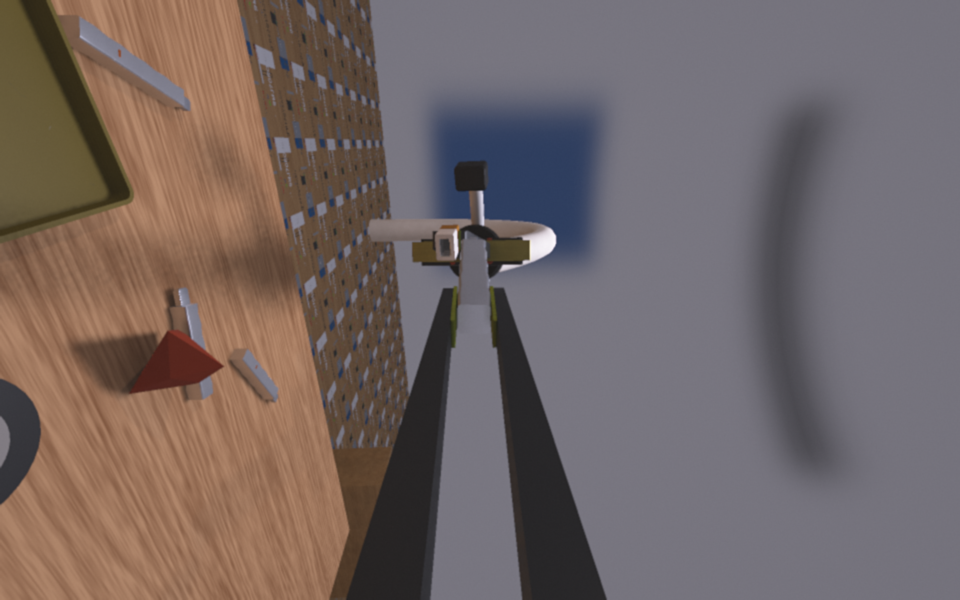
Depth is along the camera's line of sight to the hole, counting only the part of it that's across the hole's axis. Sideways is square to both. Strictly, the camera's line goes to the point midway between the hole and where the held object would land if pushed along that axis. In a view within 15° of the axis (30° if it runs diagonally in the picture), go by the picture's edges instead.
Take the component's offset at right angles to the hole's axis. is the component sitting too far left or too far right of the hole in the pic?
too far right

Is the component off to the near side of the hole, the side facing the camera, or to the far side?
near

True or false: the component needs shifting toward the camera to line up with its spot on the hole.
False

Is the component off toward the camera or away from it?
toward

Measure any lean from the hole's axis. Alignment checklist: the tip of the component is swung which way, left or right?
left

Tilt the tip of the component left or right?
Right

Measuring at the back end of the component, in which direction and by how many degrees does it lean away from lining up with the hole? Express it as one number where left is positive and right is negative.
-6°
